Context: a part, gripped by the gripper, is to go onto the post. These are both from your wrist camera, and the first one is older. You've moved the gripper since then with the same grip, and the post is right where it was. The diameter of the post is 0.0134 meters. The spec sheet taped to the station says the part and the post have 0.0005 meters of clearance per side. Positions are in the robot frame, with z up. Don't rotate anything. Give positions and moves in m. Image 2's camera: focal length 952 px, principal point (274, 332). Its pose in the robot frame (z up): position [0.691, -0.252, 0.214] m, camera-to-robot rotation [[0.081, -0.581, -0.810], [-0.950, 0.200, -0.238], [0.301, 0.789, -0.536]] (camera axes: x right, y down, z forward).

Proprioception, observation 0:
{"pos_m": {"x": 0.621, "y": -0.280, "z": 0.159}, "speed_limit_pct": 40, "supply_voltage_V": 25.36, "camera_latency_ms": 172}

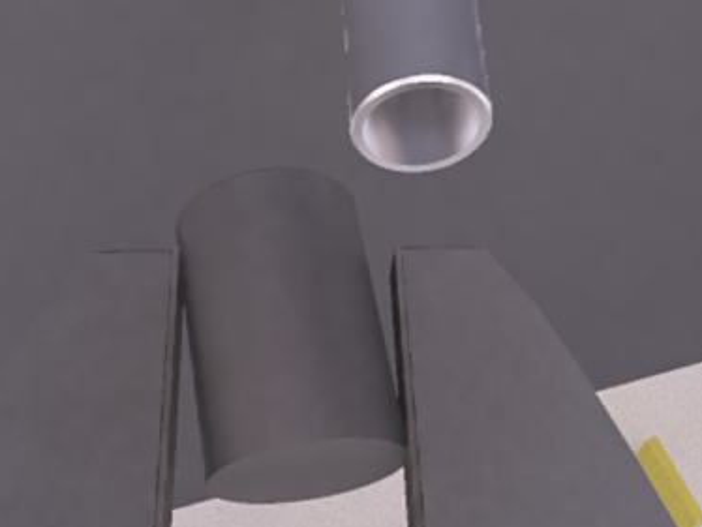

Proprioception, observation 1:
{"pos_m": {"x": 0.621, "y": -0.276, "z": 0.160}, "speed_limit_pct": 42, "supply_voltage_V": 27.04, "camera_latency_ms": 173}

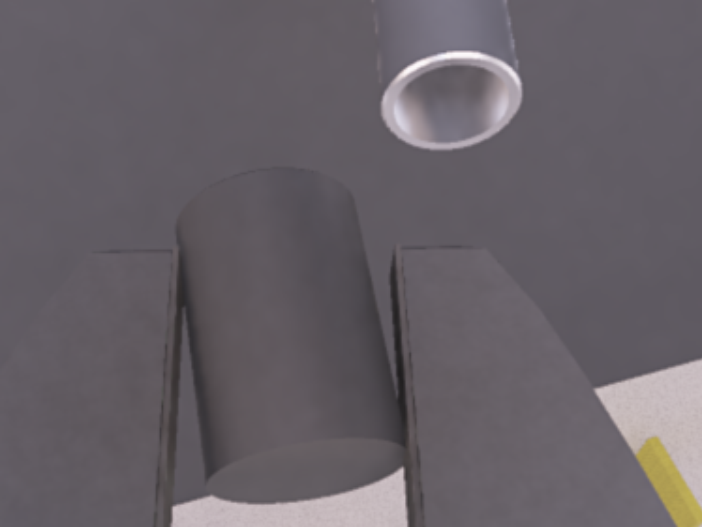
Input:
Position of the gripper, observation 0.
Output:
{"x": 0.621, "y": -0.280, "z": 0.159}
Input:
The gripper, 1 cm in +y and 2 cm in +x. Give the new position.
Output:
{"x": 0.641, "y": -0.266, "z": 0.160}
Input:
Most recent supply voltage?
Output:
27.04 V
